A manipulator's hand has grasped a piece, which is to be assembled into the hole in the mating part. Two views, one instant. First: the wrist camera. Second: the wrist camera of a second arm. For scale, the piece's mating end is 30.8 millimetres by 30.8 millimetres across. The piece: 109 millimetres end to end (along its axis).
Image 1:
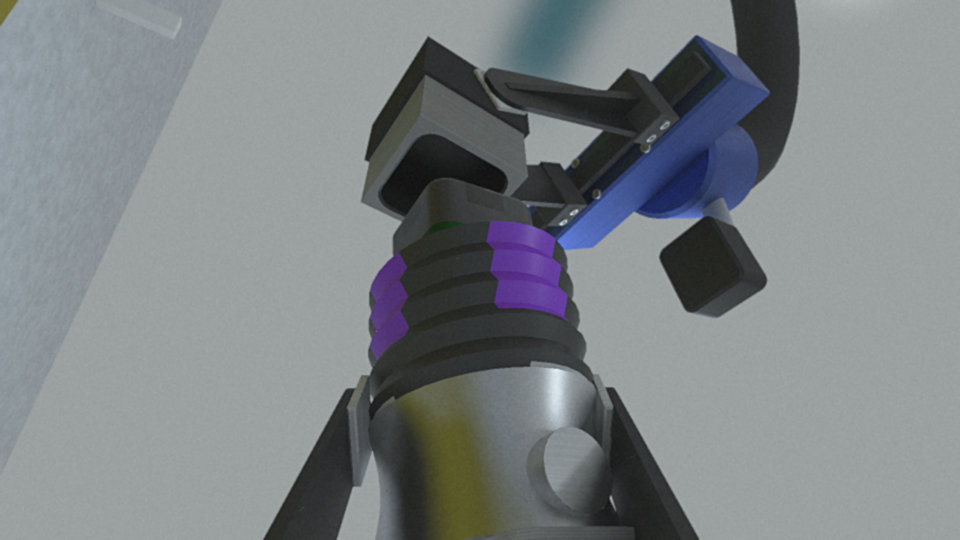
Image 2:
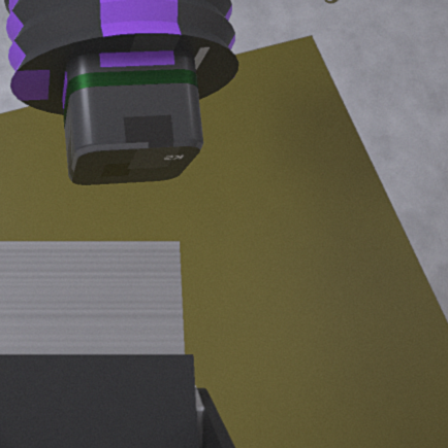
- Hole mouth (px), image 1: [442, 189]
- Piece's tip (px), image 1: [459, 221]
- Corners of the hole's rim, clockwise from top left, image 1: [424, 128], [513, 178], [457, 240], [373, 200]
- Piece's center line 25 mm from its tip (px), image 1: [467, 299]
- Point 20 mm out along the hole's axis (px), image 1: [439, 232]
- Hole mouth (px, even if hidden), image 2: [84, 269]
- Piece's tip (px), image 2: [132, 167]
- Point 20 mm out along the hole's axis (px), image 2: [84, 191]
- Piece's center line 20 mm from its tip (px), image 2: [125, 91]
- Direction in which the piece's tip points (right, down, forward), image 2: [0.08, 0.99, -0.11]
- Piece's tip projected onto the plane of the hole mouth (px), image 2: [134, 269]
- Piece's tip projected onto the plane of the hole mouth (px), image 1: [461, 163]

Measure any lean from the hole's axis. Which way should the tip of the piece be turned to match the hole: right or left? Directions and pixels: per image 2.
Left

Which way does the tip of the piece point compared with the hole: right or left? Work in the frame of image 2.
Right

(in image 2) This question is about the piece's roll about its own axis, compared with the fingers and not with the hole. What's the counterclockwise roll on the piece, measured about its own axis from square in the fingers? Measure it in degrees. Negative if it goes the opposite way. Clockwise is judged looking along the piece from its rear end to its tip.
-30.3

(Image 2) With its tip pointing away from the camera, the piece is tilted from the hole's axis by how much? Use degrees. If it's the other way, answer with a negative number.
10.1

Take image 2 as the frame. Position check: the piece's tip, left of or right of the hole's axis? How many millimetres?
12.0 mm right

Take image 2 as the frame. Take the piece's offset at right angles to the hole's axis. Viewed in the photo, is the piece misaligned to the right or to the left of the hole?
Right

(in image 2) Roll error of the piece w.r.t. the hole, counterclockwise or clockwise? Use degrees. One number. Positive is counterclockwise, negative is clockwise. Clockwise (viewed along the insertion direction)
4.7

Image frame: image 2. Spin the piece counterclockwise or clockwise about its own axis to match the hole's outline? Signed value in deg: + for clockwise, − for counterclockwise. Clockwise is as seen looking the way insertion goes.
4.7

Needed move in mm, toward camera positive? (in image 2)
1.0 mm

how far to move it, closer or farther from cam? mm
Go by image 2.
closer, 1.0 mm
